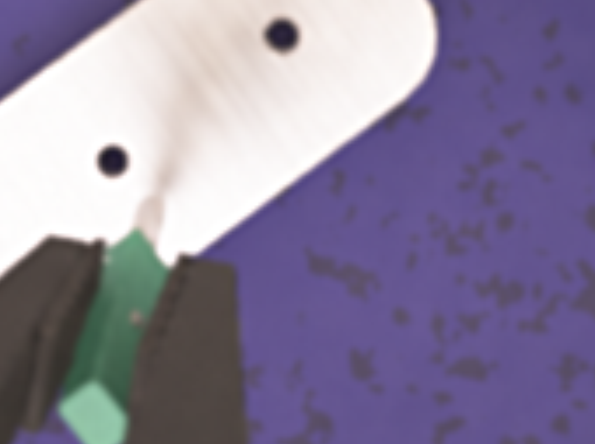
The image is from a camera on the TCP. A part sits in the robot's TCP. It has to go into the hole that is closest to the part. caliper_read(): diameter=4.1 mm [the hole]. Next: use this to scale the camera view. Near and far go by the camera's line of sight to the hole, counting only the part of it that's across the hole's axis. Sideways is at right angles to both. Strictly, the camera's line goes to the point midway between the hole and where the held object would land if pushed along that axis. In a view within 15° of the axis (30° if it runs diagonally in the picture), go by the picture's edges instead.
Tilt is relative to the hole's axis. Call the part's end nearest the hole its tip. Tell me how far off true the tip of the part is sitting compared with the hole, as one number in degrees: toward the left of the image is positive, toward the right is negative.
6°
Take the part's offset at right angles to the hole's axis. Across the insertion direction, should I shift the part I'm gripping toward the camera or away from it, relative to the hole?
I should shift it toward the camera.
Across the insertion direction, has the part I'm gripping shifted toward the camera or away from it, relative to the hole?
It has shifted away from the camera.
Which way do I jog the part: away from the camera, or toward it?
toward
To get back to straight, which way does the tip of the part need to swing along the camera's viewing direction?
Away from the camera
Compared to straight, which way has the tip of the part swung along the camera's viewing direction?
Toward the camera
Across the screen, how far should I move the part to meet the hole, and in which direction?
6.0 mm to the left
